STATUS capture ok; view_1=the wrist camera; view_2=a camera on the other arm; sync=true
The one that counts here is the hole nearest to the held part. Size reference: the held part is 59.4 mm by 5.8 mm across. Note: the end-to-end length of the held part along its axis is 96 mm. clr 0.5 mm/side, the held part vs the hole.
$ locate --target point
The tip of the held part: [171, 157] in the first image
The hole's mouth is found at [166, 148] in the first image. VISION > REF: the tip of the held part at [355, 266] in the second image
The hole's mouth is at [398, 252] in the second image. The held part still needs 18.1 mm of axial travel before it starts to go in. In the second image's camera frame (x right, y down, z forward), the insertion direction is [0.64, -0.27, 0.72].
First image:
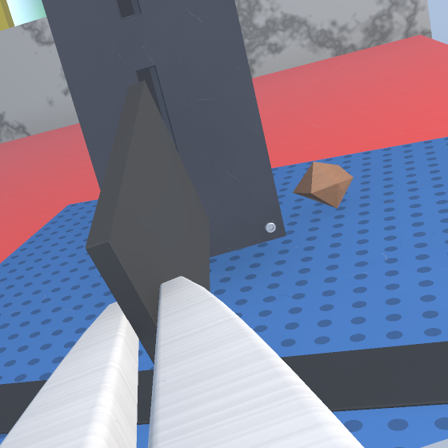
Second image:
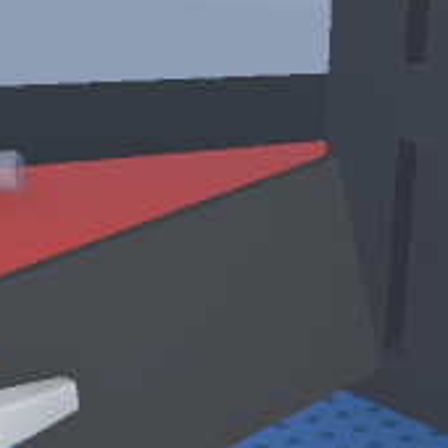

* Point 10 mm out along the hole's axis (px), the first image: [169, 153]
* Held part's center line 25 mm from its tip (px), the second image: [275, 301]
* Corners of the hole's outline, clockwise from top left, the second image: [396, 140], [416, 145], [400, 357], [382, 350]
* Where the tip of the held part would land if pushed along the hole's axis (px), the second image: [398, 252]
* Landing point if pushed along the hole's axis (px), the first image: [166, 148]
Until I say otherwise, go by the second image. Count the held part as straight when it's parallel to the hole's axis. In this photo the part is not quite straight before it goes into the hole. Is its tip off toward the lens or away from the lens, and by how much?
Toward the lens, 16.7°
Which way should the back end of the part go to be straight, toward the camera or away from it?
Toward the camera, by 16.7°.
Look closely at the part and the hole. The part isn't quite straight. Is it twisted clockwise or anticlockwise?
anticlockwise
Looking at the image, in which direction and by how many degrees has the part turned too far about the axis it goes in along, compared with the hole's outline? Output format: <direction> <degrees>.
counterclockwise 8.7
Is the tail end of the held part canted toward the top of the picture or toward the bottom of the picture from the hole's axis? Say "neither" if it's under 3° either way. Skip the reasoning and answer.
Down
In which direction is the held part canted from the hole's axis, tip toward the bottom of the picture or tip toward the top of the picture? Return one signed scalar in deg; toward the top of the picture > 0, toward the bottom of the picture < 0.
+5.9
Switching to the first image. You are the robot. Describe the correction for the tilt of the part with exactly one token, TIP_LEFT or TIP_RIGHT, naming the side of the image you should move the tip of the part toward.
TIP_LEFT
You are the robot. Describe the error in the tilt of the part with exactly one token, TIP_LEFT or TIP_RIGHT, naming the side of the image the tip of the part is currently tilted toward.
TIP_RIGHT
